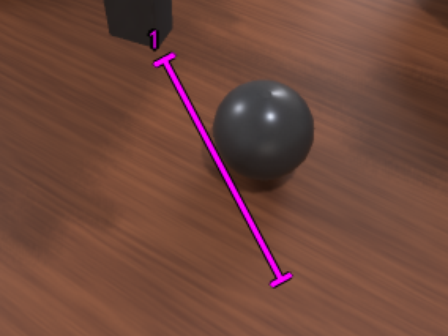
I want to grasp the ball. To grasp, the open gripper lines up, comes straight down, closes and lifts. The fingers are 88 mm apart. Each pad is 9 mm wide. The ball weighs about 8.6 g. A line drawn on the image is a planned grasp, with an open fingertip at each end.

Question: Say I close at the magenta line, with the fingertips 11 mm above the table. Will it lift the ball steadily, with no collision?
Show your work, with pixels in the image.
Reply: Open fingertips: (164, 59) and (281, 279)
Way in: clear.
The fingers overlap it by 14 mm from their tips.
They only catch its edge, so the first finger pushes it aside.
Answer: No.
